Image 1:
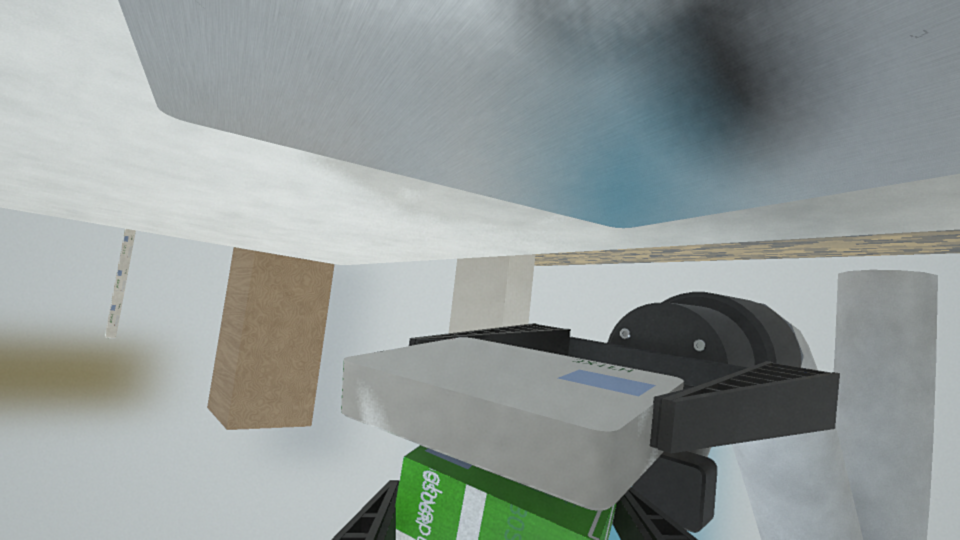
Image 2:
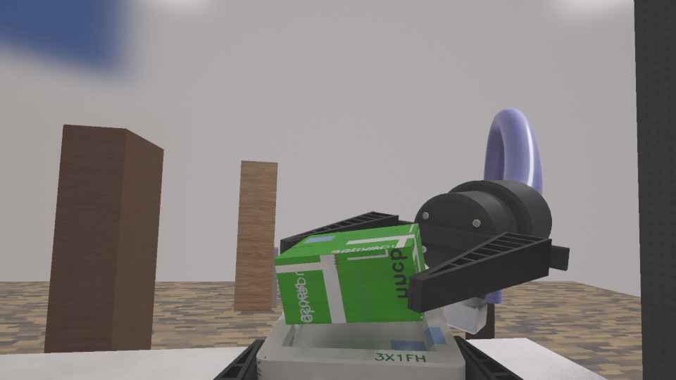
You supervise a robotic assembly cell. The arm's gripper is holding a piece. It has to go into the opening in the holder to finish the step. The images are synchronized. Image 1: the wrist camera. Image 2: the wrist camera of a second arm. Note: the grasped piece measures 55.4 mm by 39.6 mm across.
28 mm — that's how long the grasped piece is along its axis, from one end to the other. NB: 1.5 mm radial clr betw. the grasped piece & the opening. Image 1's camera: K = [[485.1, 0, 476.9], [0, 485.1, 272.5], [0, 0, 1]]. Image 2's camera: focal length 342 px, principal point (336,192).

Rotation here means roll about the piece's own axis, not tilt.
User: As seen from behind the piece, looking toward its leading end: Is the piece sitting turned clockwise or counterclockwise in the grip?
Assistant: Counterclockwise

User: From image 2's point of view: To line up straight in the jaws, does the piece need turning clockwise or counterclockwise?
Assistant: Clockwise

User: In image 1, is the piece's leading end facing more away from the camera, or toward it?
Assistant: Toward

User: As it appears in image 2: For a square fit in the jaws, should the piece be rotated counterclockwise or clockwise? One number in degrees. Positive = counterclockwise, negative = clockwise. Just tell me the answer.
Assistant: -25.4
